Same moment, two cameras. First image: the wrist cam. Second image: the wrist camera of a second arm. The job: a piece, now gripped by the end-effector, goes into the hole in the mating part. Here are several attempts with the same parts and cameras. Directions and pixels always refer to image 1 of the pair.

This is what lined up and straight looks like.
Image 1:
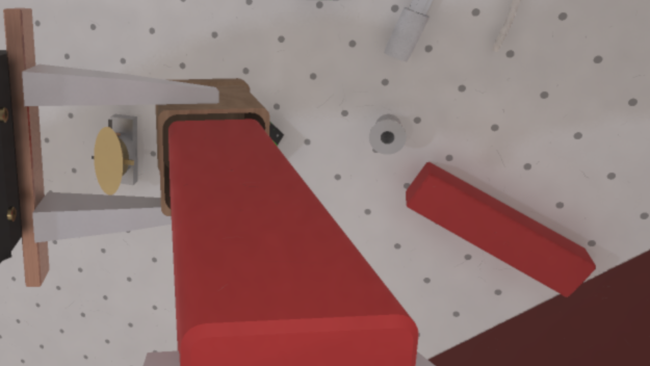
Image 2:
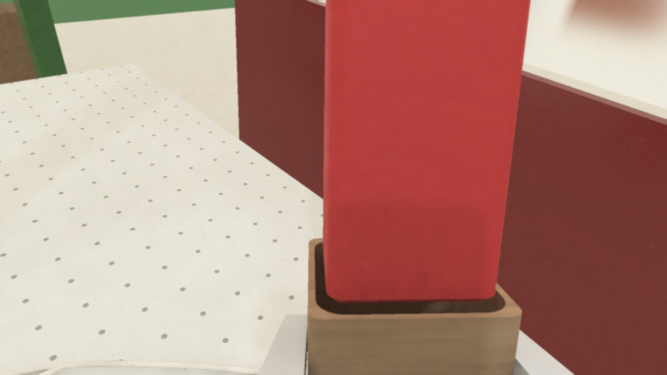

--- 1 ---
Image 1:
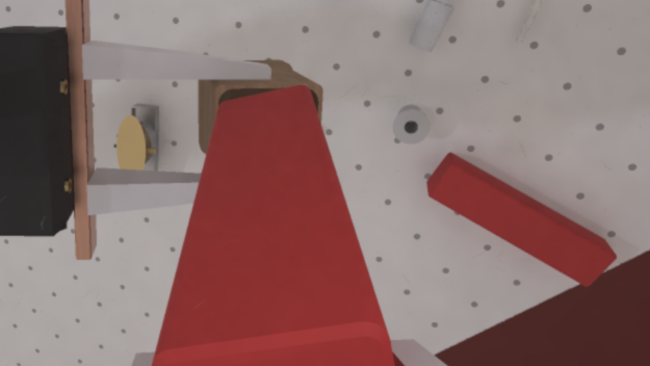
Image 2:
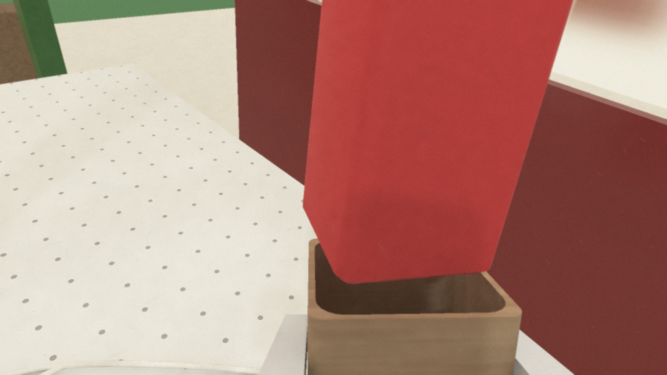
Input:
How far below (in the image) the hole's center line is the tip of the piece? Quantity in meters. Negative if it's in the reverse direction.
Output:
-0.002

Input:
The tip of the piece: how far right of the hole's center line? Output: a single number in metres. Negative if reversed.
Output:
0.000

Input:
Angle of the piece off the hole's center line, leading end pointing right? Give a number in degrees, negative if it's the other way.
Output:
9

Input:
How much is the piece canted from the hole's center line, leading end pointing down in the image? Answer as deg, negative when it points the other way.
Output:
-5

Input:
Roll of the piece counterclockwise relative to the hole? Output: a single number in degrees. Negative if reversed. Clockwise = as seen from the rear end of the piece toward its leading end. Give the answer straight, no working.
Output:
14
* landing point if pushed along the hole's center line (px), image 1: (267,131)
